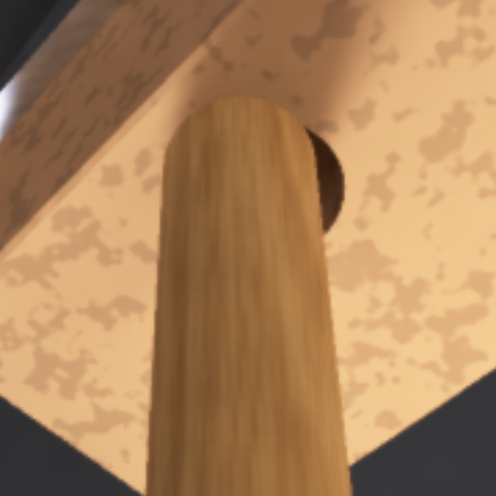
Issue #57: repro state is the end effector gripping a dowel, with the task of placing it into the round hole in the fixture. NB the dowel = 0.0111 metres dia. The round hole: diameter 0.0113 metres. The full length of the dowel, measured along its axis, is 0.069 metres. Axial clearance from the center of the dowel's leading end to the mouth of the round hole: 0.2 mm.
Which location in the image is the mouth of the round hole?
(268, 194)
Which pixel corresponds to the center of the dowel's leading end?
(238, 164)
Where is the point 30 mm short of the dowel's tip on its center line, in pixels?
(245, 435)
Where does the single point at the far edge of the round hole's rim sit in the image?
(269, 260)
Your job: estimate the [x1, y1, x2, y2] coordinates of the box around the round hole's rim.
[193, 121, 345, 259]
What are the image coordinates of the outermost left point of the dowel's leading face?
(176, 169)
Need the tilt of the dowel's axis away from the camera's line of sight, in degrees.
29°
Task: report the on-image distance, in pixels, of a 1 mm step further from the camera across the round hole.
12.2
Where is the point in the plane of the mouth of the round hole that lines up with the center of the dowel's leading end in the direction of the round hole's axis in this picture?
(238, 163)
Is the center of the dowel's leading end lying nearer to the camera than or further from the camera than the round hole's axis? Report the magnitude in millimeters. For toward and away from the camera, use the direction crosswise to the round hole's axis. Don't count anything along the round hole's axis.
nearer, 2.6 mm
